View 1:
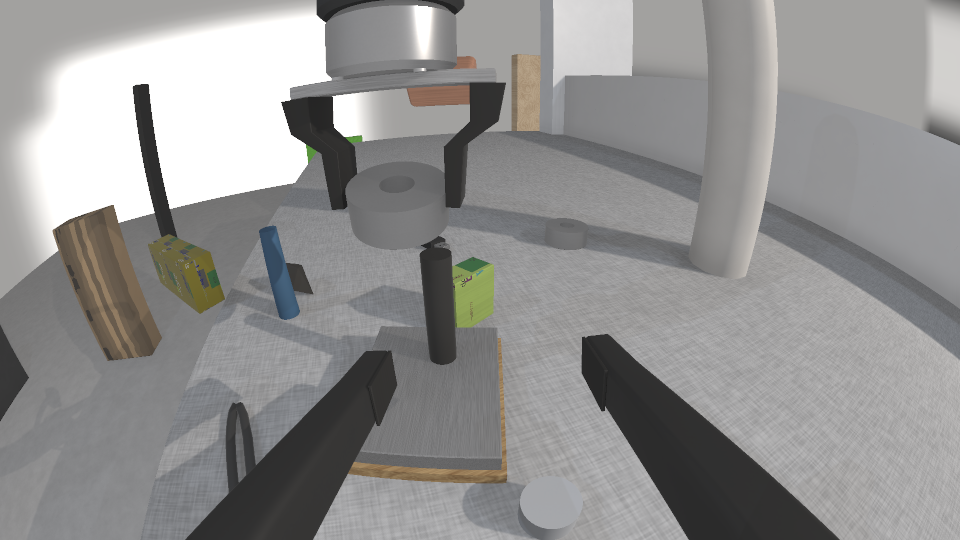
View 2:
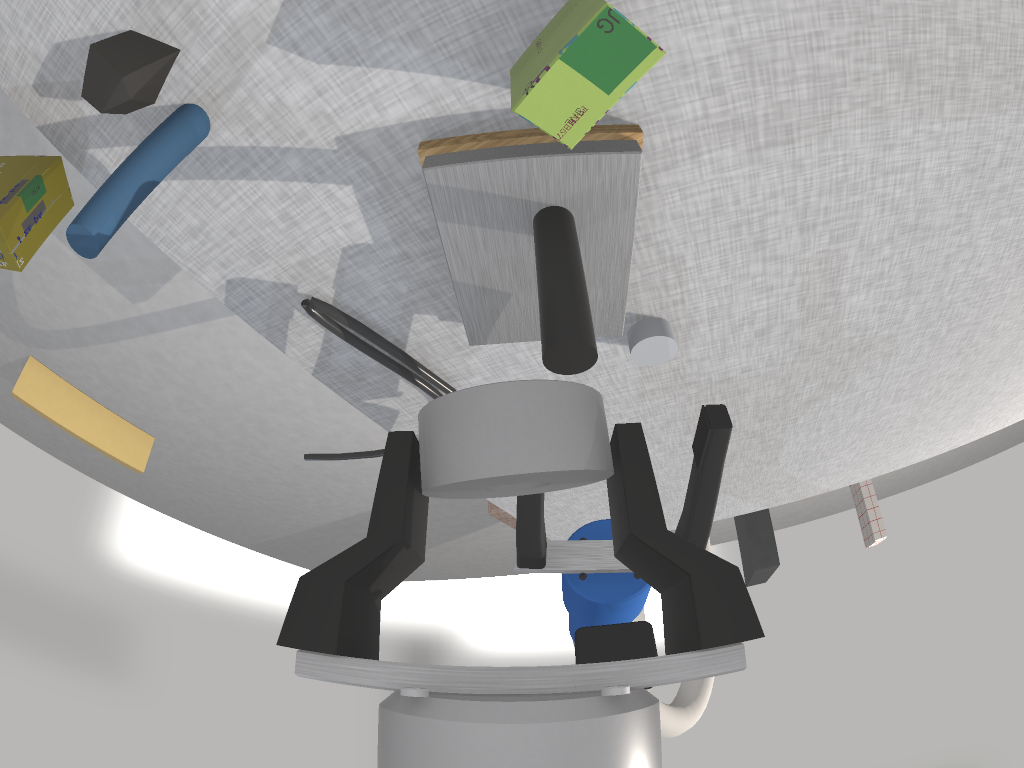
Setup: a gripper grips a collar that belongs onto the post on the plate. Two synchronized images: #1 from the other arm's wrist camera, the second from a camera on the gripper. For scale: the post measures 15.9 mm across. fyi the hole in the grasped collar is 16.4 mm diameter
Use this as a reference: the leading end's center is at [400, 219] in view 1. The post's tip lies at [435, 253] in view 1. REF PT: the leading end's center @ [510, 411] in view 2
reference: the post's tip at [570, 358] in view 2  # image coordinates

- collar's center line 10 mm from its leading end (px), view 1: [398, 201]
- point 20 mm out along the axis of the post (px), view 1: [433, 215]
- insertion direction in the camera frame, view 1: [0.01, 0.88, 0.47]
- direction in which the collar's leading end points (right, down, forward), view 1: [-0.04, 0.73, 0.68]
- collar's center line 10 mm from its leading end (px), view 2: [514, 449]
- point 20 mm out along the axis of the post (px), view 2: [576, 420]
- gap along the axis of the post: 17.5 mm
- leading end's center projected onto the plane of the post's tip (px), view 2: [510, 357]
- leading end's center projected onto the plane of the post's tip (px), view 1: [403, 252]
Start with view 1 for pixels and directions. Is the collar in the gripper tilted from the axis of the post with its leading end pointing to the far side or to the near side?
far side
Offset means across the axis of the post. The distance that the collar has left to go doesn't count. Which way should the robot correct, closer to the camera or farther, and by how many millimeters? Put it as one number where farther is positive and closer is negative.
-5.6 mm
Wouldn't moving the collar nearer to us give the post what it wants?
Yes
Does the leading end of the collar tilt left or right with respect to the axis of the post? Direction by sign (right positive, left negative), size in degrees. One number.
-1
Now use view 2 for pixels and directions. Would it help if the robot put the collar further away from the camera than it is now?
Yes
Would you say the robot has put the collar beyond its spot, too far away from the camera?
No
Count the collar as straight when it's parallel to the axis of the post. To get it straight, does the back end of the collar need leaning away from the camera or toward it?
Toward the camera
